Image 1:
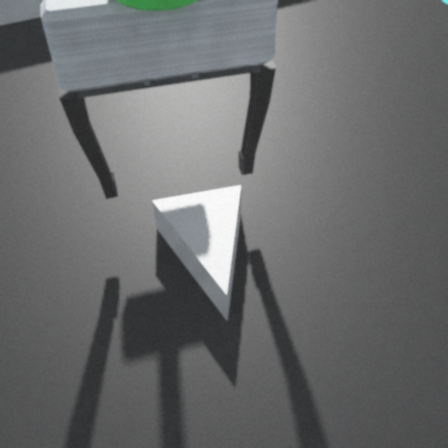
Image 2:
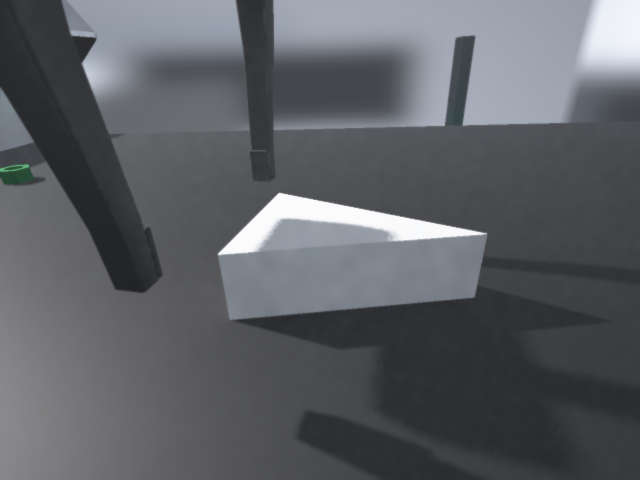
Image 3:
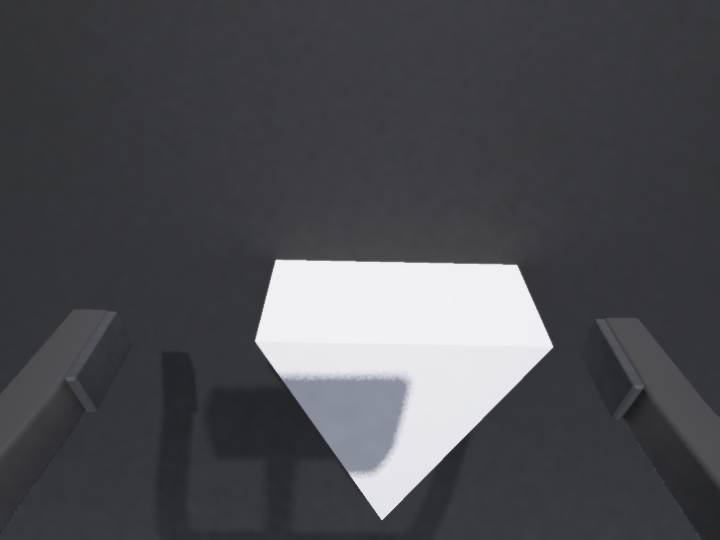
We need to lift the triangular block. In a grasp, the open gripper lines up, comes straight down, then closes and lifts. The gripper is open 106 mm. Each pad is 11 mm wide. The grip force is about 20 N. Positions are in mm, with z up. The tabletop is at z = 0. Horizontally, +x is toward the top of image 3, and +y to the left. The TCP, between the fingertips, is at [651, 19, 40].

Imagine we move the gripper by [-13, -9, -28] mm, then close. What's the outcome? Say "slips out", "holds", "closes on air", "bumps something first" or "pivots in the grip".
holds

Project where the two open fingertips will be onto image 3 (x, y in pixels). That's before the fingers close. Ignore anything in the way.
[211, 288] and [564, 294]
